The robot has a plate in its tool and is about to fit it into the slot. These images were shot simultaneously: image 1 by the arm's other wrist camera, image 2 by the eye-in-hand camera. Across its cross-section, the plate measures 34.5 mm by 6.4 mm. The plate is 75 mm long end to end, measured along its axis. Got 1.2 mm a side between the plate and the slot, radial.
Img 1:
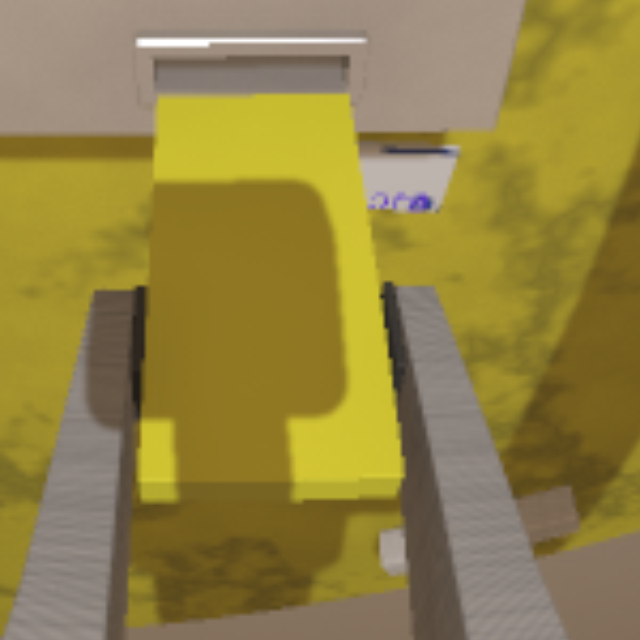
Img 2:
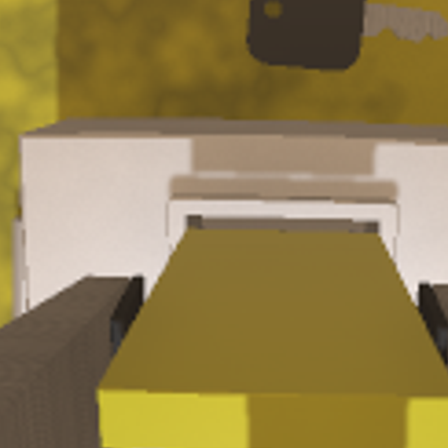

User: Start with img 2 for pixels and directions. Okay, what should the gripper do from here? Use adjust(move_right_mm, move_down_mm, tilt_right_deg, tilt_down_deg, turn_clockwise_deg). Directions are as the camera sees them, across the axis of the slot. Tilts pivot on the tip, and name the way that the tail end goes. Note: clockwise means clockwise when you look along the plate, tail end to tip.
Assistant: adjust(0.0, 0.5, 0, 0, 0)
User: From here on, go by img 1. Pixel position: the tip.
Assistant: x=252, y=107
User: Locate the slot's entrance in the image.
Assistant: x=251, y=74
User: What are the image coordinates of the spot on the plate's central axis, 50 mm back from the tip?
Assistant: x=264, y=336
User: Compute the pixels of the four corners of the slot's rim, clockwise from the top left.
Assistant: x=152, y=56, x=350, y=55, x=346, y=91, x=154, y=92
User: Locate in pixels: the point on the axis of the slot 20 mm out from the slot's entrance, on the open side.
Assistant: x=255, y=149
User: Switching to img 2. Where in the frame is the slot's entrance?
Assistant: x=282, y=240
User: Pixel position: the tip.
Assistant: x=282, y=247
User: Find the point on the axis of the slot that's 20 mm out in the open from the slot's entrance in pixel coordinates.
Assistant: x=281, y=265
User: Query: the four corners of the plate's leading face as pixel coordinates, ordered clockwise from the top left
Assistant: x=186, y=228, x=379, y=232, x=377, y=267, x=186, y=262
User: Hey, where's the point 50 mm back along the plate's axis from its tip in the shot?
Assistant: x=280, y=338
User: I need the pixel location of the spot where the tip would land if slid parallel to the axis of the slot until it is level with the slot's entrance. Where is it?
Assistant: x=282, y=237
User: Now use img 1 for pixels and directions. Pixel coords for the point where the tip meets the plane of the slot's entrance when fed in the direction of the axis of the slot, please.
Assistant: x=251, y=76
